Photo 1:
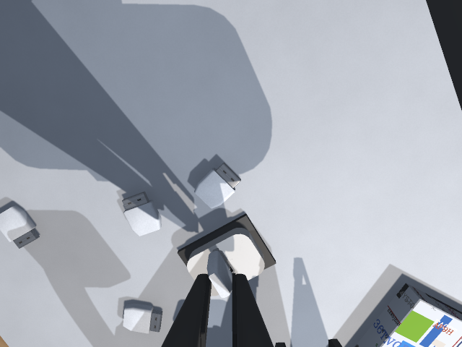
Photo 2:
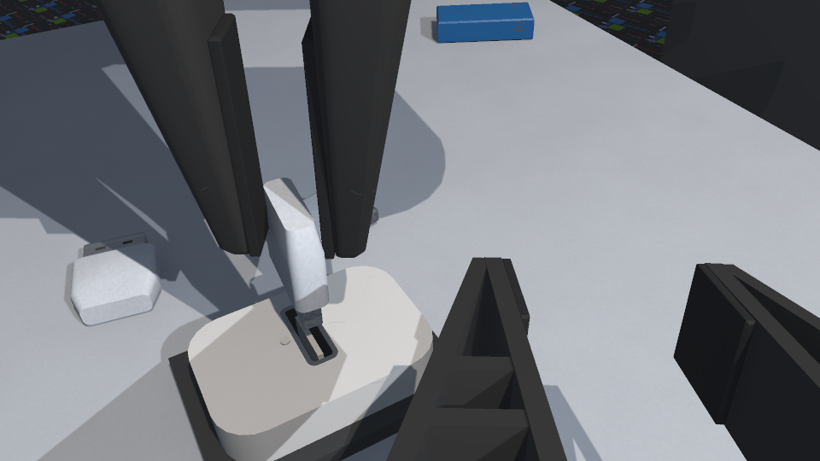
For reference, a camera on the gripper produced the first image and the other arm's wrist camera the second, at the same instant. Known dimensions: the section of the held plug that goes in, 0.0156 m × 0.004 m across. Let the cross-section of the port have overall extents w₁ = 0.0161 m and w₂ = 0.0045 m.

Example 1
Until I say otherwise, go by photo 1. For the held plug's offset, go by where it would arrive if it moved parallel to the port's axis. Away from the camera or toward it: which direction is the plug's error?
Toward the camera.
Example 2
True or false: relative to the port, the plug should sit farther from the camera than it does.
True
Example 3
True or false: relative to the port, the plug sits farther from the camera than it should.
False
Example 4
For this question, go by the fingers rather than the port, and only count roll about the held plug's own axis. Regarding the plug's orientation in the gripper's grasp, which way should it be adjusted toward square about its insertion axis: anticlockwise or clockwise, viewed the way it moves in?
Clockwise
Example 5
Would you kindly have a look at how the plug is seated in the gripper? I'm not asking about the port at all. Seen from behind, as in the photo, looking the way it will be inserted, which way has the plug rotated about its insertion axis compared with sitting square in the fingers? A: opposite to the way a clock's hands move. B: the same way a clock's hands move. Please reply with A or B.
A
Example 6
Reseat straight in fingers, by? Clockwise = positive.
+28°
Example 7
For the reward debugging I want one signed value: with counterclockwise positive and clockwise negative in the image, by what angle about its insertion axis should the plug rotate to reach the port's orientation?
4°
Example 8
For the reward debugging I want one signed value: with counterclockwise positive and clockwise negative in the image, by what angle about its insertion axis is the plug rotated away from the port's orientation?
-4°
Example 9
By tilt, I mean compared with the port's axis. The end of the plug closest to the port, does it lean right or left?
It leans left.
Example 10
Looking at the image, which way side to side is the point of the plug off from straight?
Left
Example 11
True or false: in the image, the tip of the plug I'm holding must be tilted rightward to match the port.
True
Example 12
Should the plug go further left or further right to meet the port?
right
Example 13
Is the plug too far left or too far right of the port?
left
